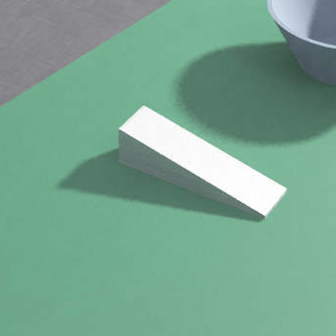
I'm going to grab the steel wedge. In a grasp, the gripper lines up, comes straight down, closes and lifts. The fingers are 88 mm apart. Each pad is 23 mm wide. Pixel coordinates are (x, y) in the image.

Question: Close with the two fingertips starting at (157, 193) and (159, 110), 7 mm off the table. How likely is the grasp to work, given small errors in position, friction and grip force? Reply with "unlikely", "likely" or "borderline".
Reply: likely
